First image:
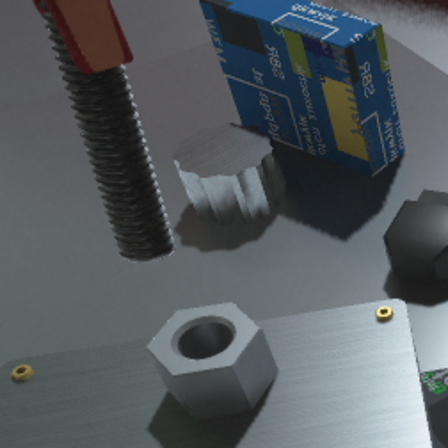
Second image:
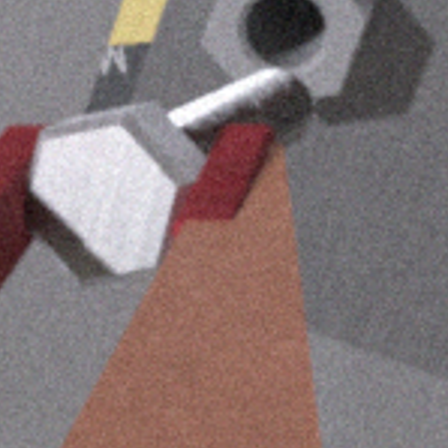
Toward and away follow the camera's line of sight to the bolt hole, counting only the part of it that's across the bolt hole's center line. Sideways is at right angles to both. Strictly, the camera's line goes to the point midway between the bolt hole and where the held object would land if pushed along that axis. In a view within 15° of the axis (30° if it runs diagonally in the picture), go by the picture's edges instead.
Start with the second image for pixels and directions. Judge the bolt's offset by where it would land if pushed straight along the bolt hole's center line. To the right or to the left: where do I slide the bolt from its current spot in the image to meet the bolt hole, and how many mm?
To the left, 3.1 mm

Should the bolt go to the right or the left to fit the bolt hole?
It should go to the left.

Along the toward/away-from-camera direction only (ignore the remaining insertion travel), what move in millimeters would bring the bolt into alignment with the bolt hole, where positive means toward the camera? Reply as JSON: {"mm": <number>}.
{"mm": 1.4}

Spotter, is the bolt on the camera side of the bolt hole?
No

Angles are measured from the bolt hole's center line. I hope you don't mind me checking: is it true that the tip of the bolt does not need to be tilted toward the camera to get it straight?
No

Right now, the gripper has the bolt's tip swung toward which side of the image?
Right

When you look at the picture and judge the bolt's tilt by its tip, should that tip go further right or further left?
The tip should go further left.

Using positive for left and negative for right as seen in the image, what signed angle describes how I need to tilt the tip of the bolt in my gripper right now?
13°
